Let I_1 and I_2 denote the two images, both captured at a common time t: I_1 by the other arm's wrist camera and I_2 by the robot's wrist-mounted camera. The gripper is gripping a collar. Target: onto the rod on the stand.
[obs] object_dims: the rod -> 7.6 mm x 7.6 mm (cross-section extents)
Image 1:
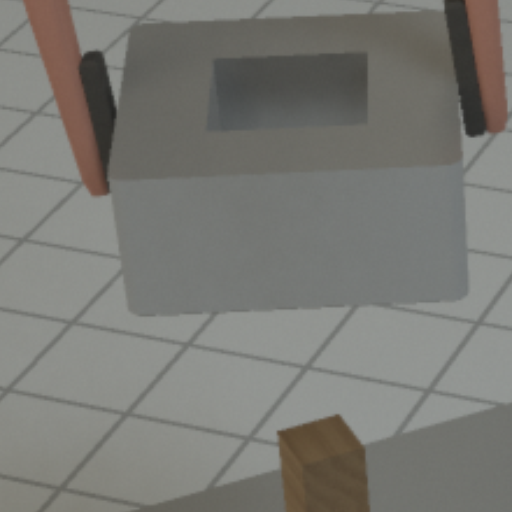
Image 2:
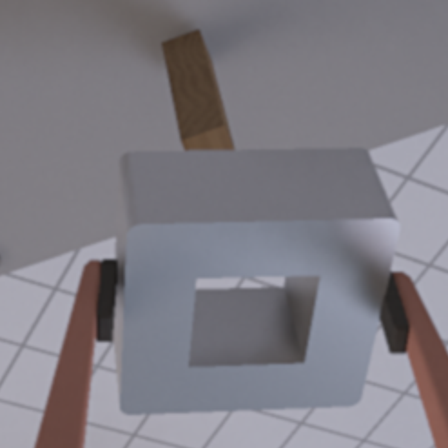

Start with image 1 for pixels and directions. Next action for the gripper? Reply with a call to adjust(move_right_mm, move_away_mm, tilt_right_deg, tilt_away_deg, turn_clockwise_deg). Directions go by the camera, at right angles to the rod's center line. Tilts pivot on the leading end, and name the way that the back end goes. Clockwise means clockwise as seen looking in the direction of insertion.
adjust(-0.1, -1.9, 0, 0, -22)
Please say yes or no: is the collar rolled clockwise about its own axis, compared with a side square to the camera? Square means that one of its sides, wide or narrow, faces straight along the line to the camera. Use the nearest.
yes
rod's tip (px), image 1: (320,439)
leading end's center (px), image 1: (301,224)
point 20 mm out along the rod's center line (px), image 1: (306,285)
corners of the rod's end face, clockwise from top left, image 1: (277,431), (339,413), (364,447), (301,465)
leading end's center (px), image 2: (234,246)
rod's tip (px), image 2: (209,150)
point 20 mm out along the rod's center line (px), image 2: (227,228)
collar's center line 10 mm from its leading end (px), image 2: (245,293)
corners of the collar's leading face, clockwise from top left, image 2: (118,150), (371,146), (335,329), (112,336)
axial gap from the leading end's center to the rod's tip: 26.4 mm
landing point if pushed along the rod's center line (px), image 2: (210,141)
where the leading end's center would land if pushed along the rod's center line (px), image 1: (320,429)
